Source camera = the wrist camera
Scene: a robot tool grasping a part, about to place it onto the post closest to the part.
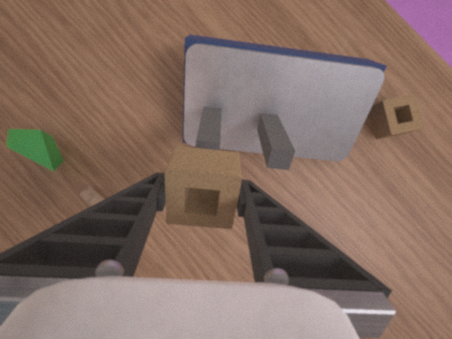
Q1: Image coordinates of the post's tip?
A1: x=207, y=151
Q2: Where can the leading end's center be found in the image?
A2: x=204, y=175
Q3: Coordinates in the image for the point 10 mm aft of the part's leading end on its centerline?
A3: x=203, y=188
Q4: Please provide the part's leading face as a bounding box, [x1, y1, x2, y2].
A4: [173, 145, 240, 201]
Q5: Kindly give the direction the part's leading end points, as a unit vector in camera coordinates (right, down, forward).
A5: [0.00, -0.56, 0.83]
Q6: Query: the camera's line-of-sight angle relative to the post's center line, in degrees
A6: 30
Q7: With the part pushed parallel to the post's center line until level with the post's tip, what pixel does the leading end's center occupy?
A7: x=207, y=151
